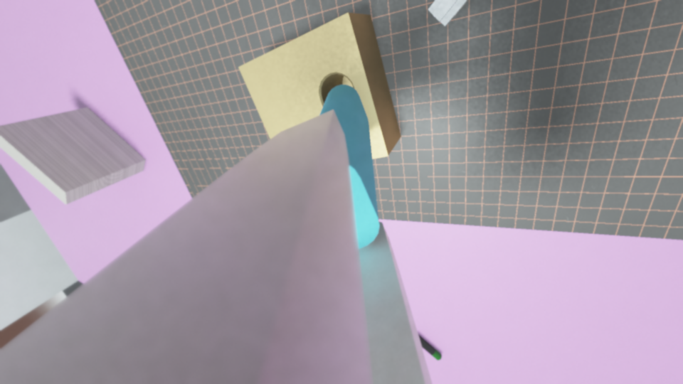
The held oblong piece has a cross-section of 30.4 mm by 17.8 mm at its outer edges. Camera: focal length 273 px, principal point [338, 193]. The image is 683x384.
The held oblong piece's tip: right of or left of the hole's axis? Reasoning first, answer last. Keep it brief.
Leading end at [348, 113], hole at [340, 105]
Gap along the axis ≈ 5.6 mm
Pushed straight in, it lands at [351, 111]
Its miss has a component of 11.5 px right
Scale that way ≈ 1.69 px/mm
Offset = 11.5 / 1.69 = 6.8 mm
So: Right

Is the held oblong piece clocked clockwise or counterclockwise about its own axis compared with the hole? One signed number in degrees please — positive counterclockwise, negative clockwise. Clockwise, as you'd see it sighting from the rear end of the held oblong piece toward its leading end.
3

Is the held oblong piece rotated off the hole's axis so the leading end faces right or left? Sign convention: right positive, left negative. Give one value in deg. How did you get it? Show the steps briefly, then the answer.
Leading end at [348, 113]
30 mm back along its center line: [345, 133]
If it were straight, that would be at [323, 130]
The difference has a component of 21.0 px right
At about 2.08 px/mm, that's 21.0 / 2.08 = 10.1 mm
Its rear end leans asin(10.1 / 30) = 20° that way, so its leading end points left
So: -20

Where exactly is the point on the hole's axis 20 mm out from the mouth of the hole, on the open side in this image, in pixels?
[324, 114]

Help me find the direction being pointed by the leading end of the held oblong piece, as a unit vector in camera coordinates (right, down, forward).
[0.06, -0.53, 0.84]
